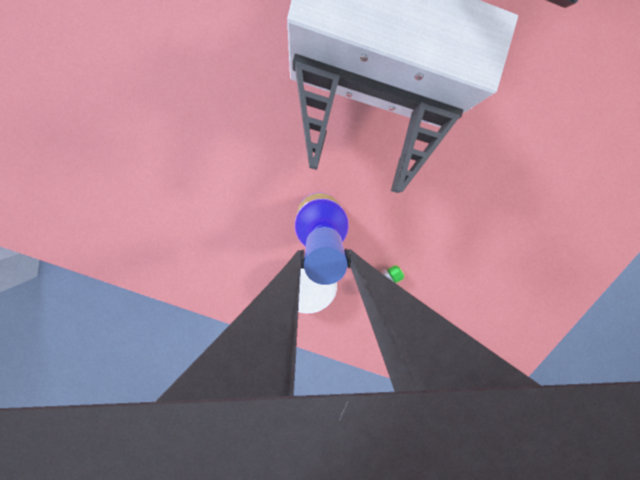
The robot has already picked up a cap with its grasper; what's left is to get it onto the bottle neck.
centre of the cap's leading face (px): (324, 243)
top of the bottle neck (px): (324, 238)
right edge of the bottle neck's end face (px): (336, 235)
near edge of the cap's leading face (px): (320, 227)
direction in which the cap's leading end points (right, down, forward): [-0.01, -0.39, 0.92]
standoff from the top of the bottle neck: 23.9 mm
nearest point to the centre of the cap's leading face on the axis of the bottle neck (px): (326, 248)
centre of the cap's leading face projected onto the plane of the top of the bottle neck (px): (322, 233)
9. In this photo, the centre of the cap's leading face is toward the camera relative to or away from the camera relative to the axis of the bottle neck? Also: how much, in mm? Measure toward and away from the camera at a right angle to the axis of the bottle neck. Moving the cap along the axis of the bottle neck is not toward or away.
3.8 mm toward
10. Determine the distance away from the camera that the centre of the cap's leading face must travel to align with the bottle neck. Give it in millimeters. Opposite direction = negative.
3.8
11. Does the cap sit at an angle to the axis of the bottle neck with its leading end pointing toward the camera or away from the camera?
toward
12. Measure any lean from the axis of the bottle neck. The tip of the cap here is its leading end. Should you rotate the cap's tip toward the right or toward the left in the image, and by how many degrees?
Toward the left, 3.0°
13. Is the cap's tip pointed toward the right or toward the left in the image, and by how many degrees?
Toward the right, 3.0°
